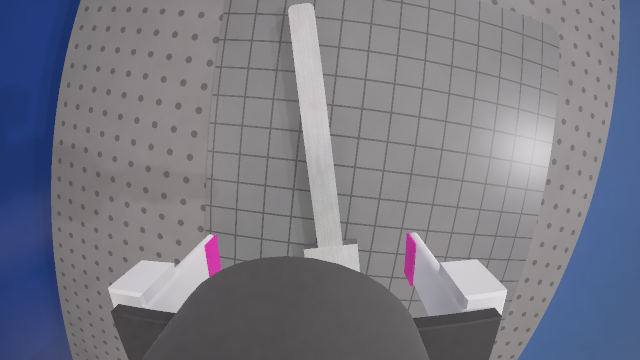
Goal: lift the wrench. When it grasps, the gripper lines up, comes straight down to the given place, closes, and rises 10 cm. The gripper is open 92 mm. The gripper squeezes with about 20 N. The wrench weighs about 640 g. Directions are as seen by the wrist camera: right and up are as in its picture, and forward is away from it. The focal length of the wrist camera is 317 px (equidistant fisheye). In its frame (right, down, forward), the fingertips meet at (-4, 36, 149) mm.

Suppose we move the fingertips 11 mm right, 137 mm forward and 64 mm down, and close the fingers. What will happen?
It swings in the fingers, since they grip too far from its center of mass.

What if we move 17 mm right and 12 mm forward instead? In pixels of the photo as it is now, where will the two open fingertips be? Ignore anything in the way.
(256, 250) and (429, 246)

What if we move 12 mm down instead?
(220, 277) and (404, 277)

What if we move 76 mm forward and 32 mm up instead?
(250, 186) and (378, 184)

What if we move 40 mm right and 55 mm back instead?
(287, 297) and (542, 277)
